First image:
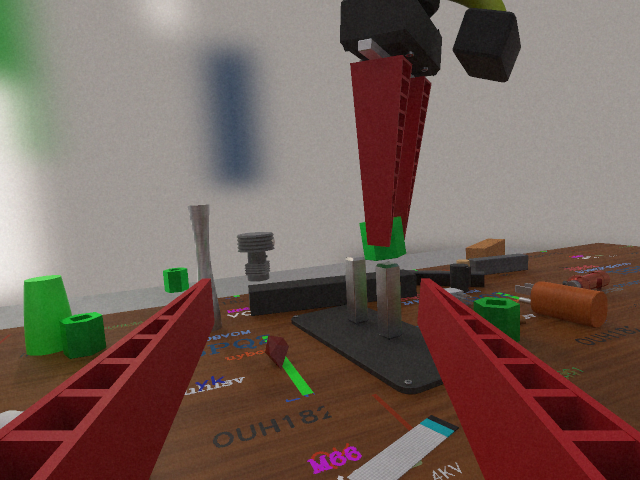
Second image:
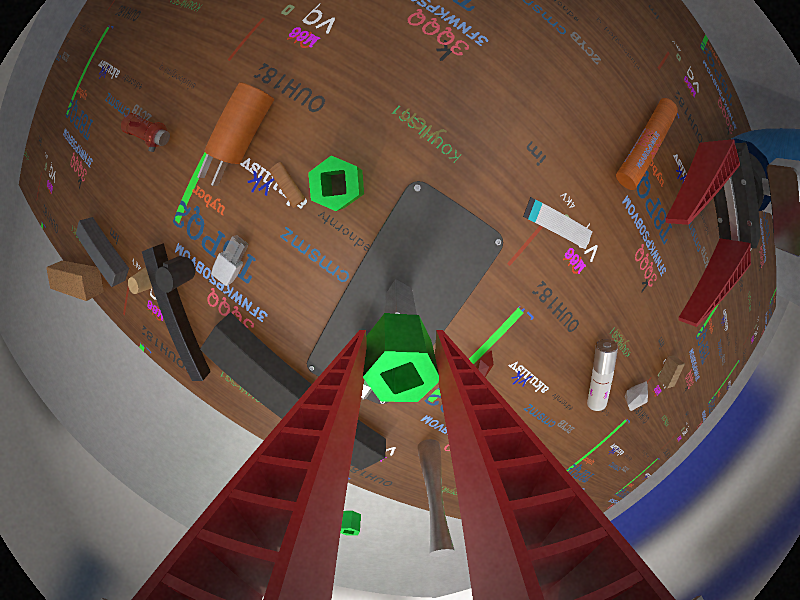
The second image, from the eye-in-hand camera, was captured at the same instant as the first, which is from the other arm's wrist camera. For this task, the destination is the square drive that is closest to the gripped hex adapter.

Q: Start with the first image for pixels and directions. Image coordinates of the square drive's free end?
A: (387, 263)

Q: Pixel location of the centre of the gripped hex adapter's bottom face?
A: (385, 256)

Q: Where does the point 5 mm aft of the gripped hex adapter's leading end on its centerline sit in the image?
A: (384, 249)

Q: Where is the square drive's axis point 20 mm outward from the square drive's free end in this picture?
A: (386, 235)

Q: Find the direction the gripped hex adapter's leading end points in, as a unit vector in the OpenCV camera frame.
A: [0.16, 0.98, 0.08]

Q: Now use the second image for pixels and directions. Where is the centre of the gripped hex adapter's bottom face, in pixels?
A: (398, 338)

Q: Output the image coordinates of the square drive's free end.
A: (400, 330)

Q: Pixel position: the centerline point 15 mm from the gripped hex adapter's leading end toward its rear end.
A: (400, 359)

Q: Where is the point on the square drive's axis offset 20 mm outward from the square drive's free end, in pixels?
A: (402, 353)

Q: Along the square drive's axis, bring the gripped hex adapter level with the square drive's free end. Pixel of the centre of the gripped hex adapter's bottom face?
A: (398, 333)

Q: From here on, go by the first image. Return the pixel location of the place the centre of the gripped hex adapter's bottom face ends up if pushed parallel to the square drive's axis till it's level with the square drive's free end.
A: (385, 263)

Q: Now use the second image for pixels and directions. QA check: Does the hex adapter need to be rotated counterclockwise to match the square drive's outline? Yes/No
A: Yes

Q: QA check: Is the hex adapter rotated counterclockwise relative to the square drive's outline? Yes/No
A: No

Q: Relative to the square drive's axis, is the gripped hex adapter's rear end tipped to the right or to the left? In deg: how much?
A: 1° right

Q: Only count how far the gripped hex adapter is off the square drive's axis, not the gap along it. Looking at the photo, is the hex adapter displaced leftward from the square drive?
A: Yes

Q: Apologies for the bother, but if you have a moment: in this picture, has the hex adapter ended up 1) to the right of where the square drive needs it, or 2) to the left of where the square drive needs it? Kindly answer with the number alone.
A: 2

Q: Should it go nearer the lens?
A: Yes

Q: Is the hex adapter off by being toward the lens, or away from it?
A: Away from the lens, 2 mm.

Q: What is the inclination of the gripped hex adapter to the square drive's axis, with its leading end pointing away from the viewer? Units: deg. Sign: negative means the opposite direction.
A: -6

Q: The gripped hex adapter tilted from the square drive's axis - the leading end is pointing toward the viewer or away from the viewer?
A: toward
